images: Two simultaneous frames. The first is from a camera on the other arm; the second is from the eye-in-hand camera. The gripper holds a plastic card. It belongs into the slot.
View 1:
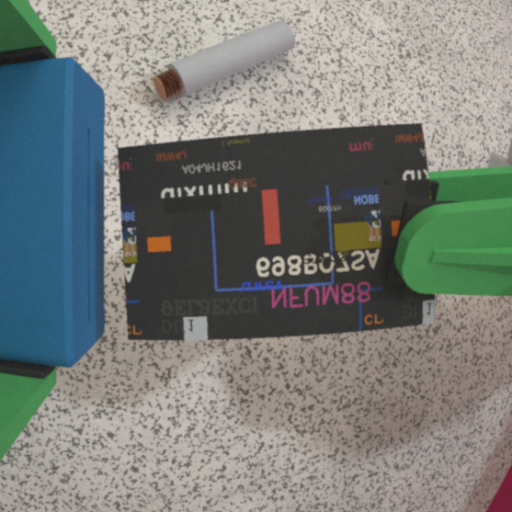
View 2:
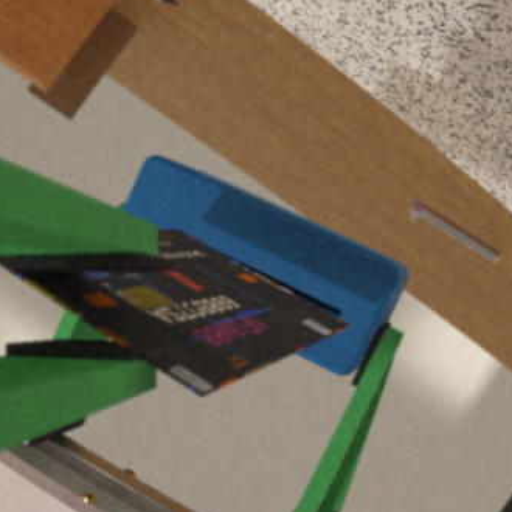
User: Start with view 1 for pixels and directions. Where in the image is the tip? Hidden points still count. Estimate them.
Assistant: [122, 244]
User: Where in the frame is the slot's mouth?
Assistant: [88, 225]
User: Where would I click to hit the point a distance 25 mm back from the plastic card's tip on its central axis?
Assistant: [213, 239]
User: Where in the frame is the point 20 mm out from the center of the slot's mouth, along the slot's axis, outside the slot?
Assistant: [159, 225]
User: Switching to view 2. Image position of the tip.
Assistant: [260, 276]
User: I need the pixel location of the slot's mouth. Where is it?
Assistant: [252, 271]
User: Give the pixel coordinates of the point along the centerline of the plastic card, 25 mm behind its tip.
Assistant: [221, 282]
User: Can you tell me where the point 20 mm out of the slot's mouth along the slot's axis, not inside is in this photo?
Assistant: [230, 271]
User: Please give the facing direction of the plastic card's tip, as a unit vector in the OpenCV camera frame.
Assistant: [0.32, -0.10, 0.94]
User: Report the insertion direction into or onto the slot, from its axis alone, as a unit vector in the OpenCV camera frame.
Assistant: [0.22, -0.05, 0.97]
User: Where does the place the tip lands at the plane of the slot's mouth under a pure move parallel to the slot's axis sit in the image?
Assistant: [270, 276]
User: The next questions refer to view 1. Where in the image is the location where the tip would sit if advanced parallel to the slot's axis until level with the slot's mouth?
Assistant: [89, 243]
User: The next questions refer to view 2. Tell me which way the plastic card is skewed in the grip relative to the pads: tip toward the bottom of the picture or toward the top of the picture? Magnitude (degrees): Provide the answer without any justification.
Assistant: 5 deg up
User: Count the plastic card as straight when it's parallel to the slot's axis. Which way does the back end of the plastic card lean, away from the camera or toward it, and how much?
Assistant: Away from the camera, 6 degrees.
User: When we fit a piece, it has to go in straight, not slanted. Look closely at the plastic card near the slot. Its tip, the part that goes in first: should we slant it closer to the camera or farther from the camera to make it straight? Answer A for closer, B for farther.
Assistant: B
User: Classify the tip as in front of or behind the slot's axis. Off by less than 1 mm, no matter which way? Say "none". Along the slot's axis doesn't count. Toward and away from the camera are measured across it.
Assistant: in front
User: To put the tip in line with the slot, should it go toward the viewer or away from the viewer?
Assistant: away
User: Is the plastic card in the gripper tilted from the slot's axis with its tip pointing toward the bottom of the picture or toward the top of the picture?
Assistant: up
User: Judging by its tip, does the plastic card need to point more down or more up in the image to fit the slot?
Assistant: down
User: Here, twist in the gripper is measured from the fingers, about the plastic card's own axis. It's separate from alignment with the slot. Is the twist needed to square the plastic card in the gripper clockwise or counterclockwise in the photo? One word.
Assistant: counterclockwise
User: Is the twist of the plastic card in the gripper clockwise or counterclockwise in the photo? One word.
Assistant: clockwise
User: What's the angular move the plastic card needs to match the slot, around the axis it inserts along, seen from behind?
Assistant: 2 degrees counterclockwise
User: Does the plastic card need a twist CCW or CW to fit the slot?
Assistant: It needs a 2° twist CCW.
